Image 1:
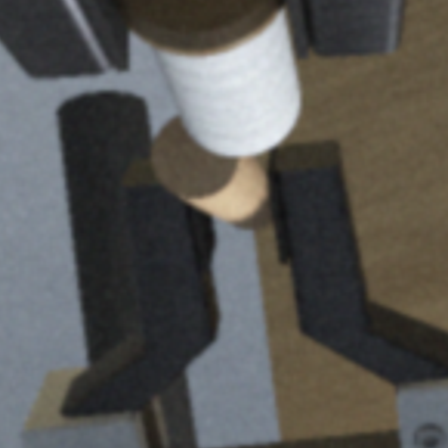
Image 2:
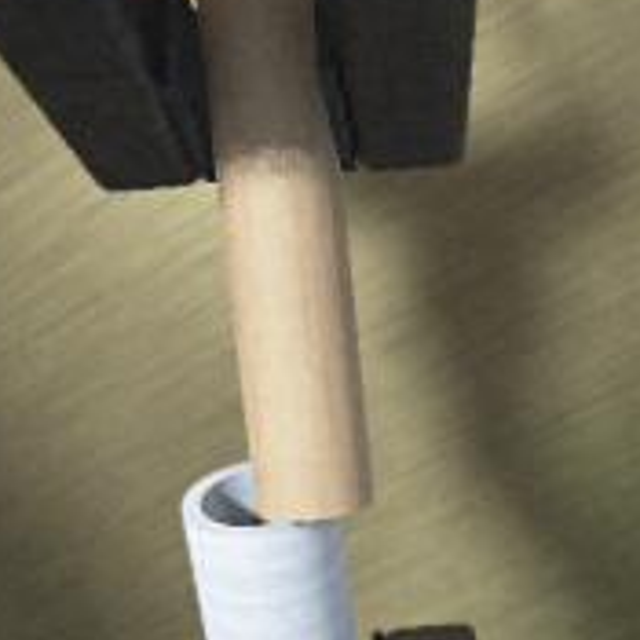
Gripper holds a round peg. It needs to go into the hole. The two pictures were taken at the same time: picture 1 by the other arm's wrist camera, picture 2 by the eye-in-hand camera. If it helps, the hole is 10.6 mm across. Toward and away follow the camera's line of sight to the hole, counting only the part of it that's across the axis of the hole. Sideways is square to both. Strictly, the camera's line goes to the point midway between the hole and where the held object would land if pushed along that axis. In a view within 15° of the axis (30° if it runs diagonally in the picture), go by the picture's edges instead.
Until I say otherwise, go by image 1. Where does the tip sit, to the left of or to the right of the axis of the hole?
Left

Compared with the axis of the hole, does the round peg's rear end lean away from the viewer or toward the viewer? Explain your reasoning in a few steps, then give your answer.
Tip at (195, 155)
30 mm back along its center line: (233, 185)
If it were straight, that would be at (235, 245)
The difference has a component of 54.0 px away from the viewer
At about 6.67 px/mm, that's 54.0 / 6.67 = 8.1 mm
Its rear end leans asin(8.1 / 30) = 16° that way, so its tip points toward the viewer
Answer: Away

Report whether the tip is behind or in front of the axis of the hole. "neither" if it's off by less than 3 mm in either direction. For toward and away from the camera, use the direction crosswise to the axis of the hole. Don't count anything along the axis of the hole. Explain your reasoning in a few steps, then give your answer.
Image 1: tip at (195, 155), hole at (239, 100)
Image 2: tip at (316, 506), hole at (259, 496)
Let g be the gap along the axis, d the offset away from image 1's camera, and s the offset to the right in image 1
s ≈ -6.8 mm
In image 1 it looks 4.4 mm out along the axis: 0.48 g - 0.88 d - 0.05 s = 4.4
In image 2 it looks -1.6 mm out along the axis: 0.88 g + 0.43 d + 0.21 s = -1.6
Solving: g = 1.6 mm, d = -3.7 mm
Answer: In front

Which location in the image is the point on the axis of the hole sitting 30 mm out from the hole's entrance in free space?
(271, 201)

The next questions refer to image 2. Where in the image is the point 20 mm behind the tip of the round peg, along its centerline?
(289, 268)

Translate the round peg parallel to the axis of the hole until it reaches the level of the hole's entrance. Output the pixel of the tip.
(318, 523)

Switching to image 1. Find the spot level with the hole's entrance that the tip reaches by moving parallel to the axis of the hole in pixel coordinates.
(192, 149)
